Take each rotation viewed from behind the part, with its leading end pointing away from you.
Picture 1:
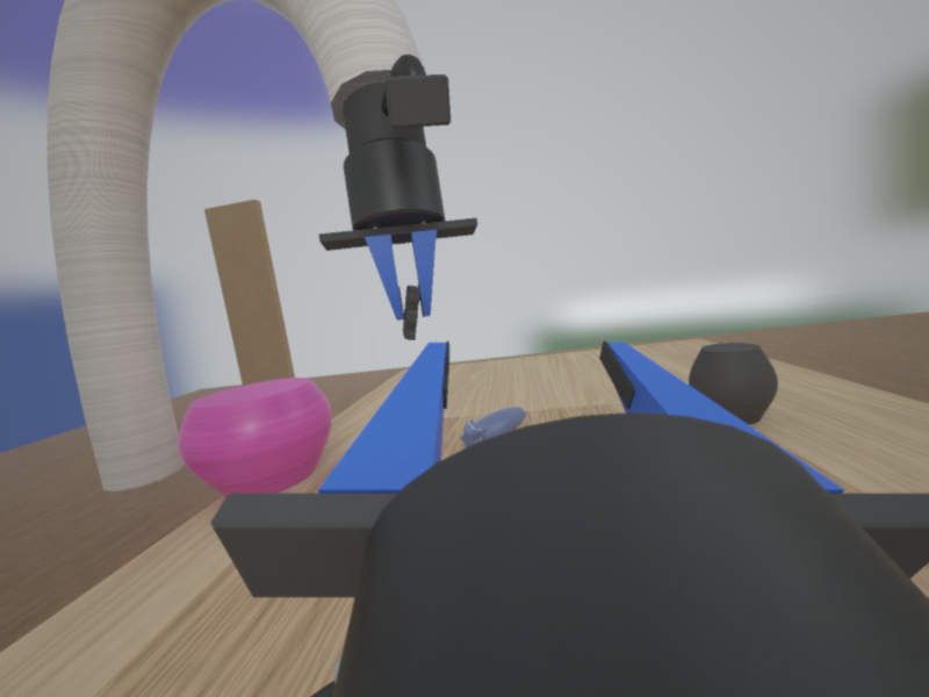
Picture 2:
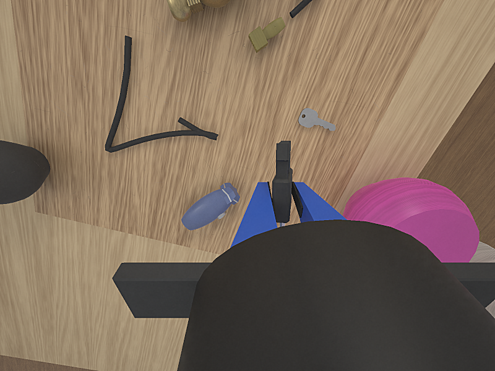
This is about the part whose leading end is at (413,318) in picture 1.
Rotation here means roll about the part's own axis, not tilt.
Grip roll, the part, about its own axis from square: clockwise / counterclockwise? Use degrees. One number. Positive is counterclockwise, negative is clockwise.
14
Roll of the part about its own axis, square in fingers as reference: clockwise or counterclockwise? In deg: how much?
counterclockwise, 14°
